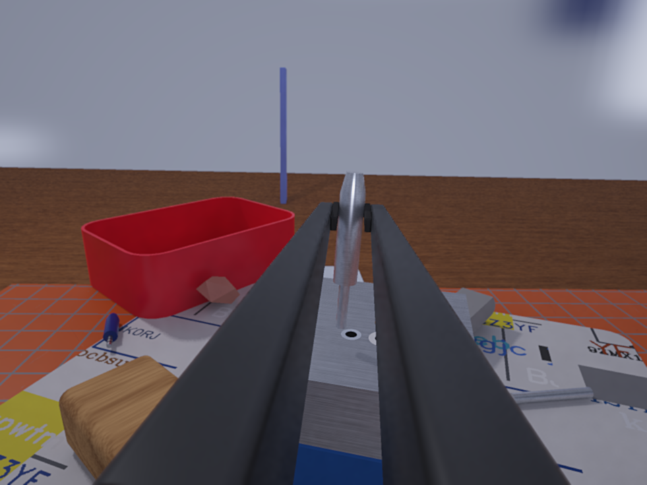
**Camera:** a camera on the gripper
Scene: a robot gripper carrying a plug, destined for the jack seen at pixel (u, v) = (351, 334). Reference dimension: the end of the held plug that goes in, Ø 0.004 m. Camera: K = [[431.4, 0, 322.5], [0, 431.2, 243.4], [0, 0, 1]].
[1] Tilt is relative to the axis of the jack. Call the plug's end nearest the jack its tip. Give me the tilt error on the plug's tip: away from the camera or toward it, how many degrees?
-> Toward the camera, 4°

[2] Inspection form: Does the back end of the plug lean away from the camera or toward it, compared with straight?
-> The back end leans 4° away from the camera.

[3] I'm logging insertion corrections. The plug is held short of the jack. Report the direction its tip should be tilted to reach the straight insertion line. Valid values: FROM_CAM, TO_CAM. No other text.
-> FROM_CAM

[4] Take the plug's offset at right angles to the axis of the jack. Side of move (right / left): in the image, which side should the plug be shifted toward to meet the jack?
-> Right

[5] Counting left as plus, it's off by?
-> 4.1 mm

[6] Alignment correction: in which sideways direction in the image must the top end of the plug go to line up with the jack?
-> Left

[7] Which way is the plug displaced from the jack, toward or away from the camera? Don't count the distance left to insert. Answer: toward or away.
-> toward

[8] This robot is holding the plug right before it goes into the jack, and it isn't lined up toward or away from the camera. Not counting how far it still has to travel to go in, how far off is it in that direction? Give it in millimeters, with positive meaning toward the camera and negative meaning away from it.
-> +8.8 mm
